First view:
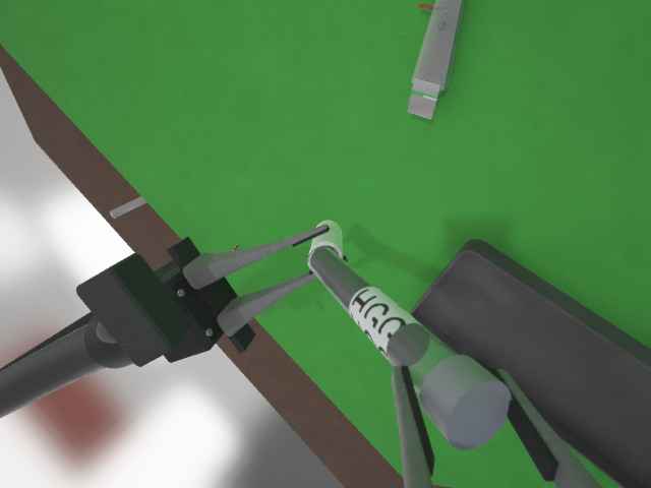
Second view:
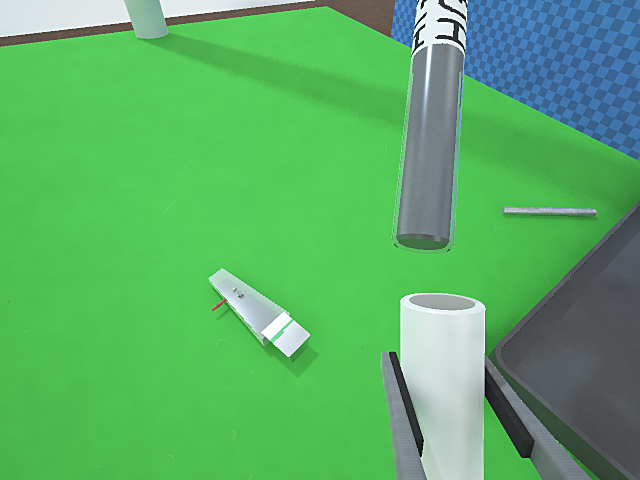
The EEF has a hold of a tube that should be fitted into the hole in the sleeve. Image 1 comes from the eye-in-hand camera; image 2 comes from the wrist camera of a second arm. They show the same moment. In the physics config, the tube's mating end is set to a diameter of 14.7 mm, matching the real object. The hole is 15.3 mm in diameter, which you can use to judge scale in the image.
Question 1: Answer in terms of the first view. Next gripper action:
Swing the tube's tail end 21° left and 3° farther from the camera, pivoting on its tip. Shift the tube 2.6 mm right and 4.0 mm farther from the camera. Then slide it straight in.
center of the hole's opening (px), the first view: (325, 258)
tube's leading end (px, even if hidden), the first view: (320, 259)
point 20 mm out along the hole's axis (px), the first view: (324, 271)
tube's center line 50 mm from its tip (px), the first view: (362, 299)
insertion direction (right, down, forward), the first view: [0.04, -0.27, 0.96]
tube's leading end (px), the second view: (421, 246)
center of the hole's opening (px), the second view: (441, 301)
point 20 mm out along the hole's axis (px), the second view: (441, 219)
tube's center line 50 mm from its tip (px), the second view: (435, 78)
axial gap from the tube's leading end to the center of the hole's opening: 13.5 mm
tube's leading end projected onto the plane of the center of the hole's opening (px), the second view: (421, 301)
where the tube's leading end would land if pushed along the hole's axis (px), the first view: (321, 251)
